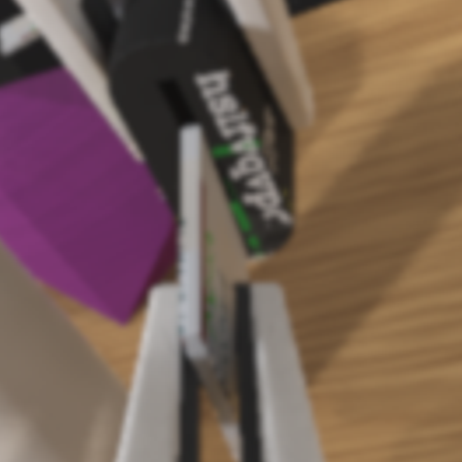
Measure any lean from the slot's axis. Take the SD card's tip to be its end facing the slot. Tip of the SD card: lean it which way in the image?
Right

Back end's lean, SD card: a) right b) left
a

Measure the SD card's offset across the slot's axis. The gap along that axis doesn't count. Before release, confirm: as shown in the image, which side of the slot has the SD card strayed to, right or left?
Right

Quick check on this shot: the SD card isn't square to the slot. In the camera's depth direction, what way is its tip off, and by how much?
Away from the camera, 3°

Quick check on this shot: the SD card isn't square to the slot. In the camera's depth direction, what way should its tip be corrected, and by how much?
Toward the camera, 3°

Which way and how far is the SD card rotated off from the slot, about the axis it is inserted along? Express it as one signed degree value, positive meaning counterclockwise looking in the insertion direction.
-5°

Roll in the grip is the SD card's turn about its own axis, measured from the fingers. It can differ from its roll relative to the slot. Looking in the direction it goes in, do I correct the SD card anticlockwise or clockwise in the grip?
clockwise

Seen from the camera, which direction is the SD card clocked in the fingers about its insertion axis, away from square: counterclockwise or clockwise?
counterclockwise
